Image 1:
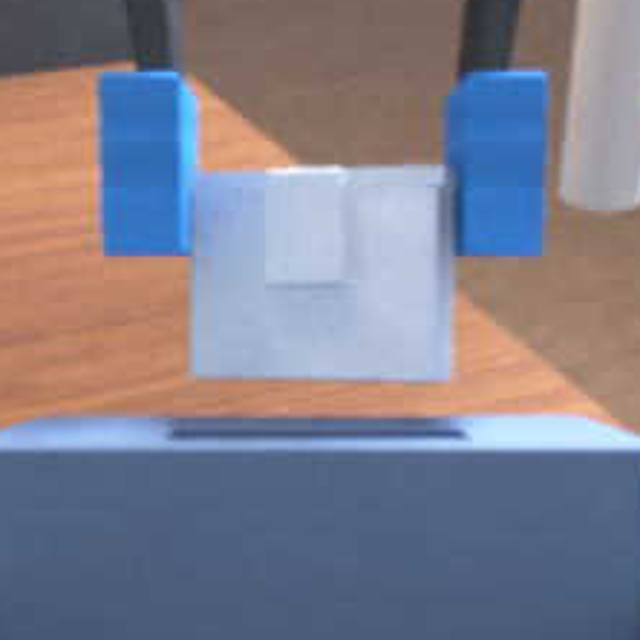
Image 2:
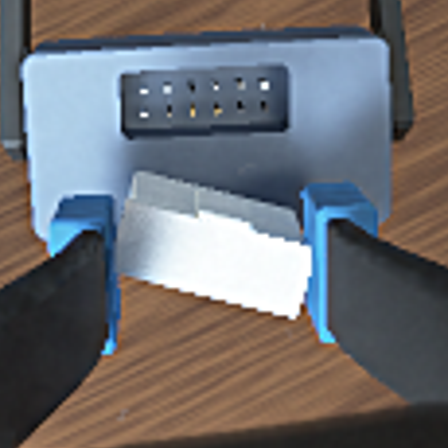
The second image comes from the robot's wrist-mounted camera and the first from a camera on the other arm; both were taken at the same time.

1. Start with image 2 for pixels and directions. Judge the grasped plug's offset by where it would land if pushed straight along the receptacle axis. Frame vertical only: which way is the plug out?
Toward the bottom
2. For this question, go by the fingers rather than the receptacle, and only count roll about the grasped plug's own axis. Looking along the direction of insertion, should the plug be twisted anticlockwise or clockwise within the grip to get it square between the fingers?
anticlockwise
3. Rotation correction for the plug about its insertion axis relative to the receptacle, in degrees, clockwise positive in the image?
-18
